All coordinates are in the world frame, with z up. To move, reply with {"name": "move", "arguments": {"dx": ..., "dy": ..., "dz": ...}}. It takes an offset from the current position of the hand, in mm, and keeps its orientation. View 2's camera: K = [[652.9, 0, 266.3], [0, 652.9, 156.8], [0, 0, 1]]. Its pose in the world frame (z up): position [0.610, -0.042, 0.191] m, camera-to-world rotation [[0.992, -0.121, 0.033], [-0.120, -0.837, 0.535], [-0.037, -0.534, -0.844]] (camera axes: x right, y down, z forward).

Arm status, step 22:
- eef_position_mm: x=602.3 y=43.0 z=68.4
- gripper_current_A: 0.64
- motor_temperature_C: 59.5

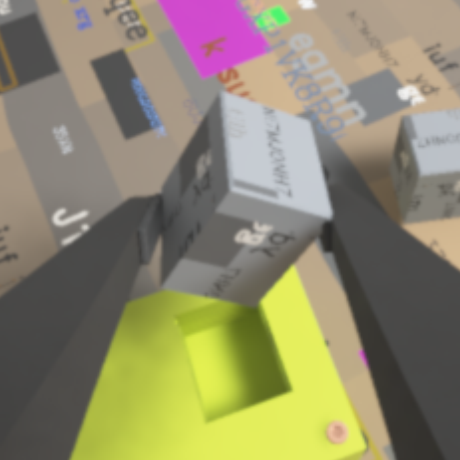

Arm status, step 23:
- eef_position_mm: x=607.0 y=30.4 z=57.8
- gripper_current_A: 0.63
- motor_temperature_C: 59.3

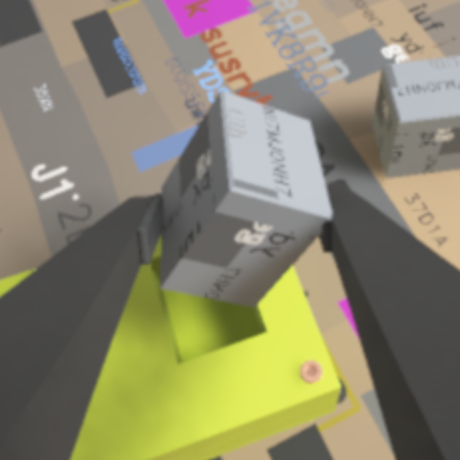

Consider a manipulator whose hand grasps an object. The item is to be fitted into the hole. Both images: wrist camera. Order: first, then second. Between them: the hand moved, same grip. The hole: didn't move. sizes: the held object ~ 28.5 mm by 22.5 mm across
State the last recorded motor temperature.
59.3 C
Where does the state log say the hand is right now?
x=607.0 y=30.4 z=57.8
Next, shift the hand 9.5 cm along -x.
{"name": "move", "arguments": {"dx": -95.0, "dy": 0.0, "dz": 0.0}}
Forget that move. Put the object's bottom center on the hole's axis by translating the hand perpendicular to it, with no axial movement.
{"name": "move", "arguments": {"dx": -2.7, "dy": -2.3, "dz": 0.0}}
